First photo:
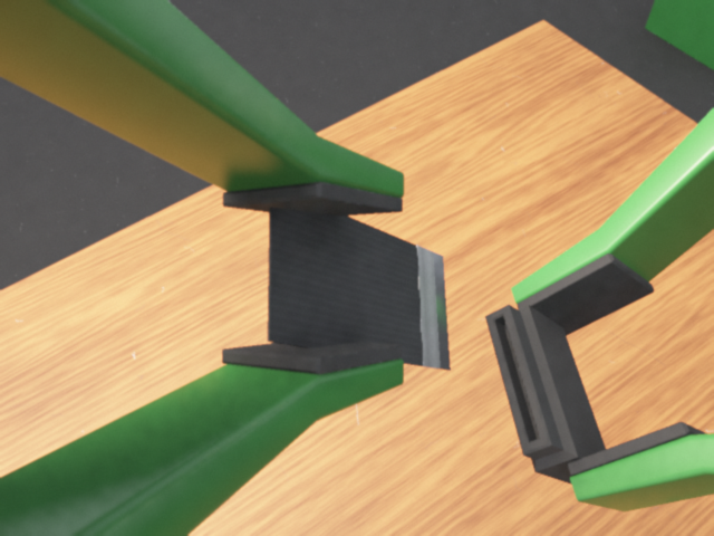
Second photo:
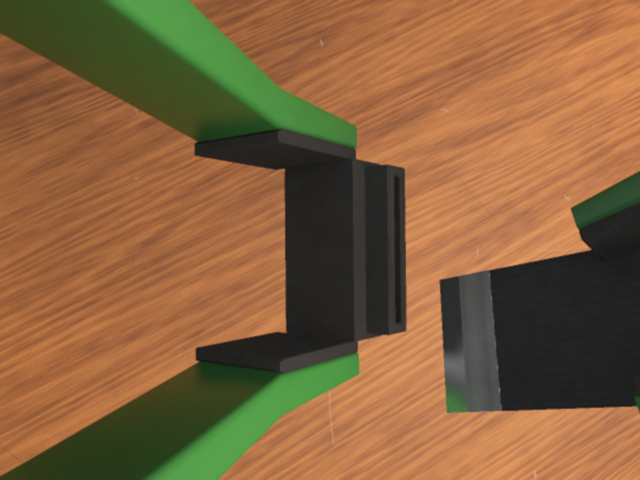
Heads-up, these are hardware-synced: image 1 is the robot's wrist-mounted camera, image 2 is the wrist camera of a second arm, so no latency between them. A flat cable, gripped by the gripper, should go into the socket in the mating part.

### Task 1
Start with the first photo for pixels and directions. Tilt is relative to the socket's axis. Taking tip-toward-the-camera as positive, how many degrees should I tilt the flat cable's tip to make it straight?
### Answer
9 degrees
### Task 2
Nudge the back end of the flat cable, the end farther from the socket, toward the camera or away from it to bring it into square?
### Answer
Away from it
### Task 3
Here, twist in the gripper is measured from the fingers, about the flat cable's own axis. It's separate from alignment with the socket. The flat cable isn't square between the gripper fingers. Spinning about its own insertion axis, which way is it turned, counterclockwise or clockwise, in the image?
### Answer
counterclockwise
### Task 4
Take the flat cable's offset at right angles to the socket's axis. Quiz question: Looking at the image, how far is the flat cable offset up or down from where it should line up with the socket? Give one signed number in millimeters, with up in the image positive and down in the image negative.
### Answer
+4.3 mm
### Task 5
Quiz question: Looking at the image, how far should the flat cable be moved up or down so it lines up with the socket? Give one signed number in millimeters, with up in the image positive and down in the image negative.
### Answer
-4.3 mm
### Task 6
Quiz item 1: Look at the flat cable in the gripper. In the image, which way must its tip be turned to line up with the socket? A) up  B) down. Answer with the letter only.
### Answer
B
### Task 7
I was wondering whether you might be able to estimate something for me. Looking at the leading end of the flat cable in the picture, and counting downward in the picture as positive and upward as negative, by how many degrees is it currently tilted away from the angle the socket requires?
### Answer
-7°
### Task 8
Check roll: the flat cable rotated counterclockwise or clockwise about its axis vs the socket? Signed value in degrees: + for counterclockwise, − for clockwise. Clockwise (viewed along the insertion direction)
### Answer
-17
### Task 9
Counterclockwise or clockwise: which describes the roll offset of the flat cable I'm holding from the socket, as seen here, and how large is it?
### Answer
Clockwise, 17°.
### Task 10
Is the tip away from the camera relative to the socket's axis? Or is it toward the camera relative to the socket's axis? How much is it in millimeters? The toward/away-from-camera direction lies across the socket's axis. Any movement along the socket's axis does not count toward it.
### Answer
19.2 mm away
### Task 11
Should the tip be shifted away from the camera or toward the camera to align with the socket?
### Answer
toward
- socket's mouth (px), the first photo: (514, 374)
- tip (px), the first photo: (445, 312)
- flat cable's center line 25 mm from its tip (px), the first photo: (372, 290)
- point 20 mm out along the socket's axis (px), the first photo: (454, 343)
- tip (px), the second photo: (444, 343)
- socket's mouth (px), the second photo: (398, 249)
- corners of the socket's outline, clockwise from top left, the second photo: (394, 175), (400, 176), (402, 322), (396, 323)
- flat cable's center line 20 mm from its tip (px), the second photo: (554, 330)
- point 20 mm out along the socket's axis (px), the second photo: (512, 248)
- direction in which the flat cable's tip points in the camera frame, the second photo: [-0.76, 0.22, 0.62]
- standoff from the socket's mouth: 3.8 mm
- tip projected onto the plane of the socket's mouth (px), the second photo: (425, 341)
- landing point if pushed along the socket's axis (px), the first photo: (455, 317)
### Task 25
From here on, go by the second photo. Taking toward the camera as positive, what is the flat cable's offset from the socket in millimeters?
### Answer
-10.9 mm
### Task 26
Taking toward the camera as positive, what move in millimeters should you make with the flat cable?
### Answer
10.9 mm
